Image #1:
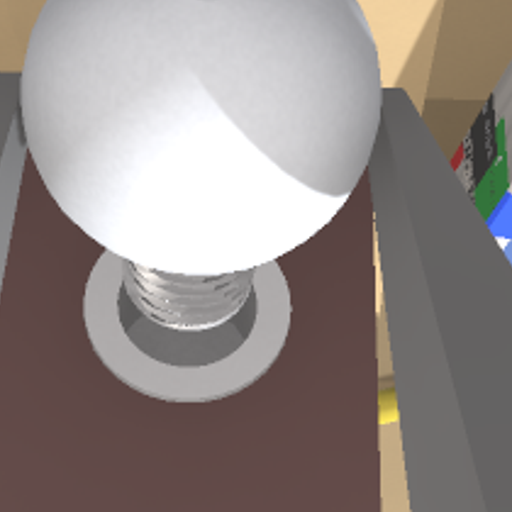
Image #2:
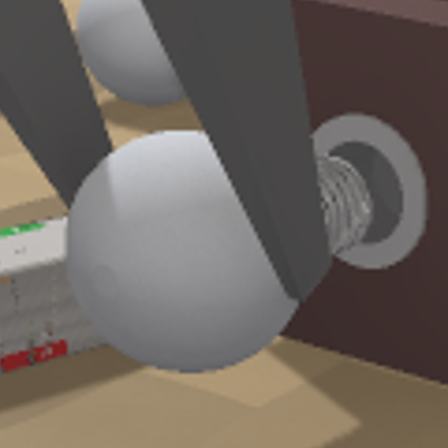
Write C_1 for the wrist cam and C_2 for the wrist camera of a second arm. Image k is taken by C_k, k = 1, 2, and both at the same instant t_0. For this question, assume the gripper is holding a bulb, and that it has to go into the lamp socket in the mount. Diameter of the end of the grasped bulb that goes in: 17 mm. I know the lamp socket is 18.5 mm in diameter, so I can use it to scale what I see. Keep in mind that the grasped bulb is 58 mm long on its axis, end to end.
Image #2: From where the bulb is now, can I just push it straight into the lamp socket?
Yes. It's lined up and straight, so slide it straight in.
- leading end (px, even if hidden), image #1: (188, 275)
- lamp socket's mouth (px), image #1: (187, 304)
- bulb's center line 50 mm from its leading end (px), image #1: (204, 30)
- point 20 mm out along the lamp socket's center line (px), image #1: (192, 226)
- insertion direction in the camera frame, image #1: [0.01, 0.49, 0.87]
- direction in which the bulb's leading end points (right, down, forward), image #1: [0.00, 0.49, 0.87]
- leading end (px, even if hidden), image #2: (335, 202)
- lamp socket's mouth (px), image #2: (360, 193)
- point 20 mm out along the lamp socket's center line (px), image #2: (291, 216)
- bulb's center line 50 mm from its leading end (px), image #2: (140, 269)
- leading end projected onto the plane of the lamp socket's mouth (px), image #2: (361, 193)
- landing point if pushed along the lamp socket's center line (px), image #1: (186, 304)
